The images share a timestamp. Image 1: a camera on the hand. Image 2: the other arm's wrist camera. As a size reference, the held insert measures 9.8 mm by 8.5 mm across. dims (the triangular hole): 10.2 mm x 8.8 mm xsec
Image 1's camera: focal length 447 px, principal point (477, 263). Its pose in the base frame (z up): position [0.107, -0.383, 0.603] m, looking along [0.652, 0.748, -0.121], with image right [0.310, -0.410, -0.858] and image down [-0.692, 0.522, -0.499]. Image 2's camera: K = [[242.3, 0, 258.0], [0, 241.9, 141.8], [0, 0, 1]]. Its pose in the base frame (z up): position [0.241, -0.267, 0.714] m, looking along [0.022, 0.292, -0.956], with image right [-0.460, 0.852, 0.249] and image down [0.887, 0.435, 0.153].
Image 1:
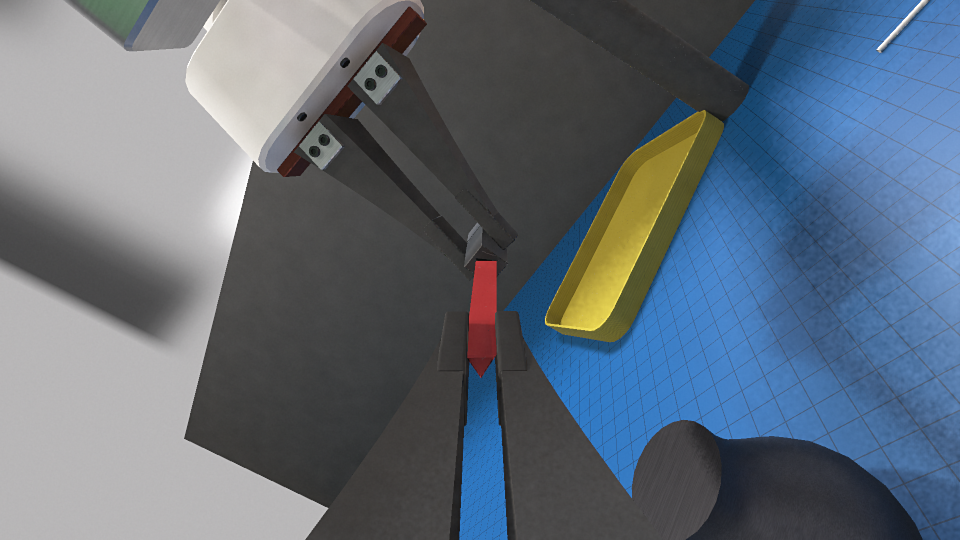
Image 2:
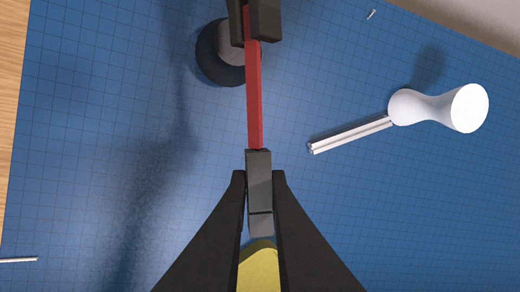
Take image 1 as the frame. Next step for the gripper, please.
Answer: Turn the held insert 8.4° clockwise, as seen from its tail end. Then push it straight in.
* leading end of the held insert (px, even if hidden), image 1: (486, 266)
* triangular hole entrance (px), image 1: (486, 265)
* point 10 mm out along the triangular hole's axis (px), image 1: (485, 273)
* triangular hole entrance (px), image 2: (257, 149)
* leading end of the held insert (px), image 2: (257, 148)
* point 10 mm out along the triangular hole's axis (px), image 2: (256, 133)
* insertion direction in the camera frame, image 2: [0.03, 0.99, 0.11]
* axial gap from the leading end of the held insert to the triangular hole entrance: 0.8 mm
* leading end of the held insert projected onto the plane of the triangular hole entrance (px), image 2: (257, 149)
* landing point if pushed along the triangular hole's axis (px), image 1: (486, 265)
